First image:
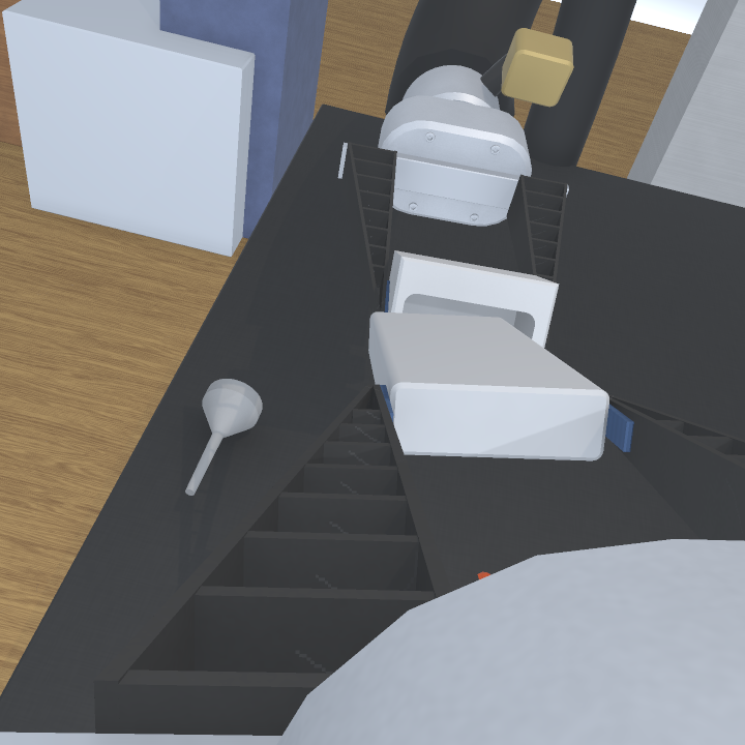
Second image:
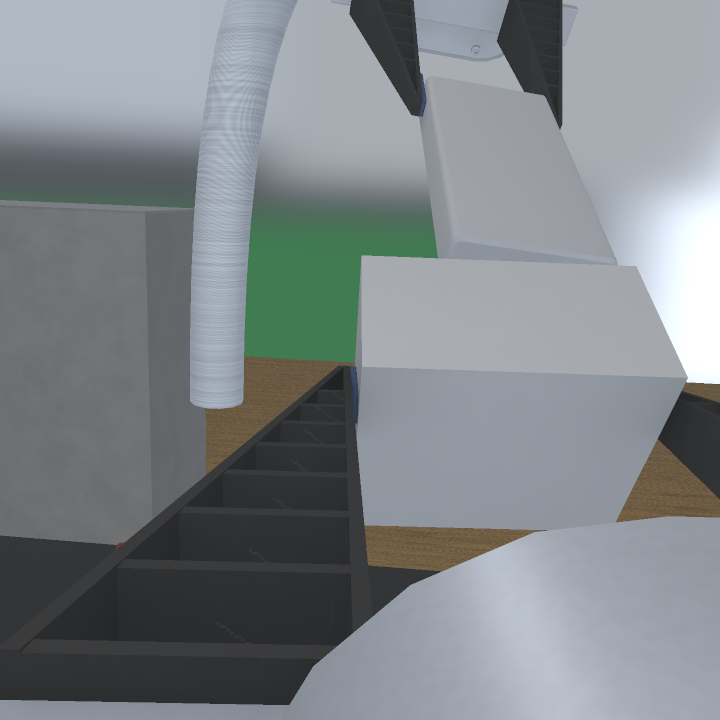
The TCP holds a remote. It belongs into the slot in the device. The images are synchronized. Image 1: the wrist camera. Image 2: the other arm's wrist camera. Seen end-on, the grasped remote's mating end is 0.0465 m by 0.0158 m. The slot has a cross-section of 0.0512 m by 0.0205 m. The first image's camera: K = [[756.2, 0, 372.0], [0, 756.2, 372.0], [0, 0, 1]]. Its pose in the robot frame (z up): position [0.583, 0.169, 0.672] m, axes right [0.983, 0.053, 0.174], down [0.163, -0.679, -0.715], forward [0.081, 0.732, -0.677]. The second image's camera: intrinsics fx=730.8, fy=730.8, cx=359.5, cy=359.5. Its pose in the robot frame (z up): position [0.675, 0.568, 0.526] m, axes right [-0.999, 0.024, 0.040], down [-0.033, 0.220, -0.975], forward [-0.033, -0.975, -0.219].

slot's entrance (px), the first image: (466, 329)
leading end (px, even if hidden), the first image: (436, 336)
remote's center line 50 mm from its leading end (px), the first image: (458, 367)
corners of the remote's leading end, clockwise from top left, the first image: (373, 314), (501, 319), (497, 358), (371, 353)
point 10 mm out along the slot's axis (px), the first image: (471, 333)
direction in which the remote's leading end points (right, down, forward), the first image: [-0.04, -0.22, 0.97]
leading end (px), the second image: (529, 273)
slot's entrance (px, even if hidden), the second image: (485, 334)
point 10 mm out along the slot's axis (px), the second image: (480, 308)
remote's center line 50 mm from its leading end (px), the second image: (502, 179)
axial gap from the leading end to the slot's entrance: 27.0 mm
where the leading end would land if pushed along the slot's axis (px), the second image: (547, 339)
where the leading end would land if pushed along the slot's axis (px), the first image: (427, 324)
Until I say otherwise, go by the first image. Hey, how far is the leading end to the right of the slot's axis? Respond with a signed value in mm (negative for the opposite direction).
-15.3
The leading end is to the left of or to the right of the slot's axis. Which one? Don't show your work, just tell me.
left
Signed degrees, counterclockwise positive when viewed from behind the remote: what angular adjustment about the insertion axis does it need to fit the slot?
-7
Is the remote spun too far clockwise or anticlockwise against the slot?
anticlockwise
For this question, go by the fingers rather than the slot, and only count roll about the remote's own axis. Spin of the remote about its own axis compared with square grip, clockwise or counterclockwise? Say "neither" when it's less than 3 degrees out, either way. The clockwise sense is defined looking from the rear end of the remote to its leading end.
neither
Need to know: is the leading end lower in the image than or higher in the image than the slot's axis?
higher
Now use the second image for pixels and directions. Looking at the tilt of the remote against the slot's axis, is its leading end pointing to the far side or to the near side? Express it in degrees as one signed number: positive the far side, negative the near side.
0
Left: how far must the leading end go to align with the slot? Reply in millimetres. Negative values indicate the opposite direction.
14.1
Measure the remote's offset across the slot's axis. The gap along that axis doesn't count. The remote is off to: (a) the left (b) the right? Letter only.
b
